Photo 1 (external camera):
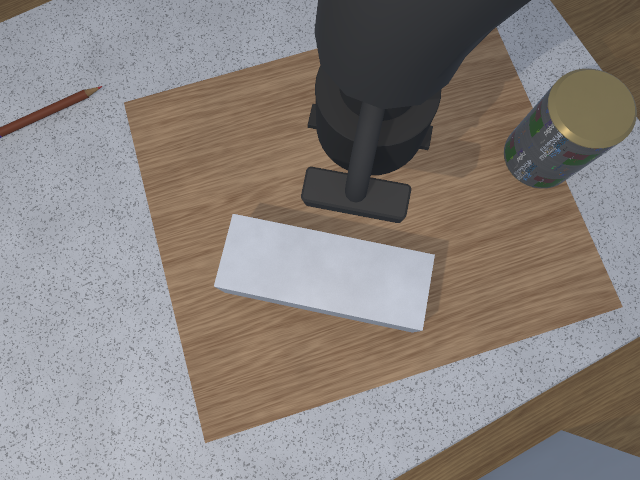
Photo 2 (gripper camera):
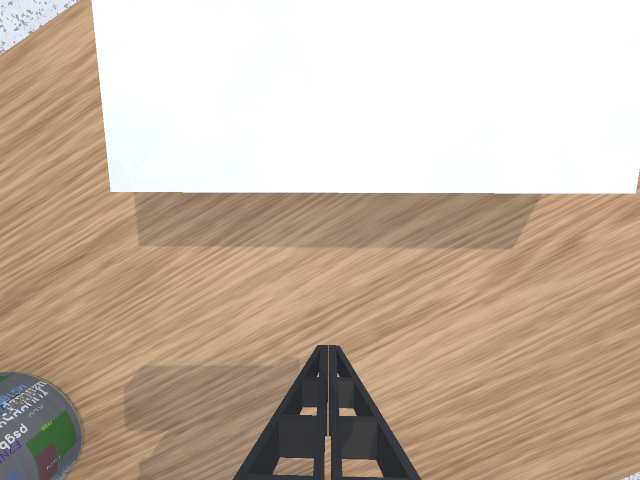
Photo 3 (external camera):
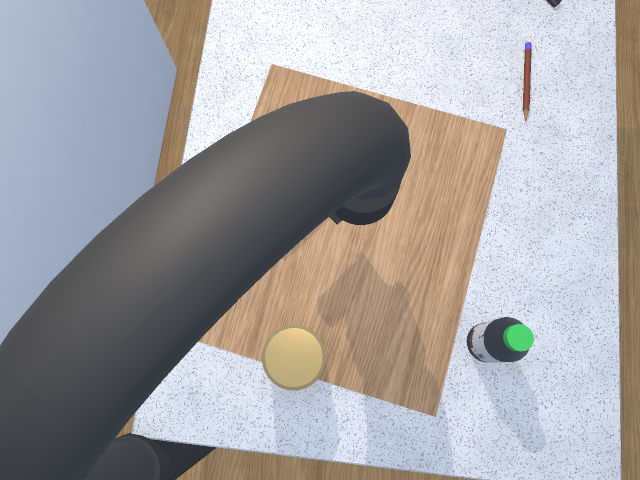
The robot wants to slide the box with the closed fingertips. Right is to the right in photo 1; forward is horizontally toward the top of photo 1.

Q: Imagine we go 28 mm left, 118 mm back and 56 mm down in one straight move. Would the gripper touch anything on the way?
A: Yes
